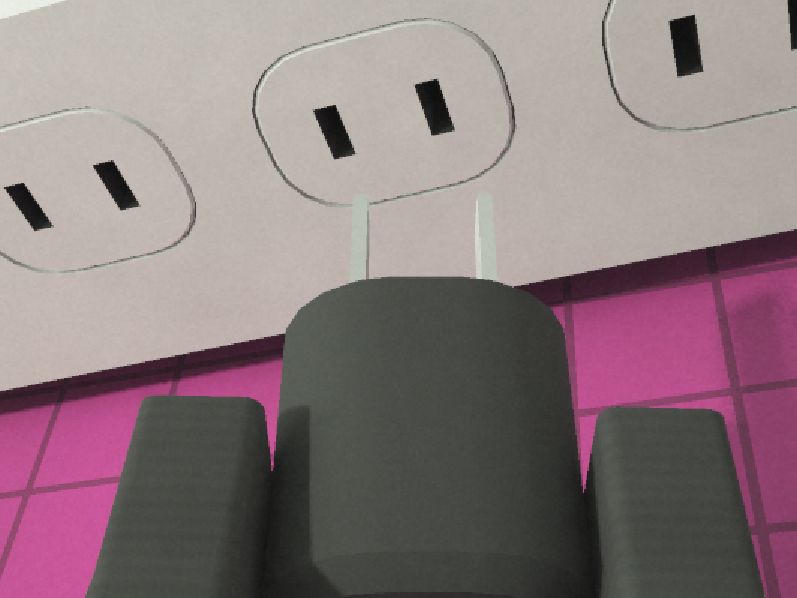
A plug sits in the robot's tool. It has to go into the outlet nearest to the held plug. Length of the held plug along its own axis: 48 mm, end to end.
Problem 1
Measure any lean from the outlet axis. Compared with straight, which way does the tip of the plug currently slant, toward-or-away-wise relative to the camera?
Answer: Toward the camera
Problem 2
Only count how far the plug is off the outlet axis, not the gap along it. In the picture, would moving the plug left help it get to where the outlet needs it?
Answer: Yes
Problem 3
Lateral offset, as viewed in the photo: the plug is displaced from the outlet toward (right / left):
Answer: Right
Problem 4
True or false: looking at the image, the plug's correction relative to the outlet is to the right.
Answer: False
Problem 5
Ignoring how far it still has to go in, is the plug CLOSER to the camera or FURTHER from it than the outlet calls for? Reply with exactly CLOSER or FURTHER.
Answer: CLOSER
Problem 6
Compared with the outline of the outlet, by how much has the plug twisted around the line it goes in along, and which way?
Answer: Clockwise, 17°.
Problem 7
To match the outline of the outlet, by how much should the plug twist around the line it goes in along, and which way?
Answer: Anticlockwise, 17°.
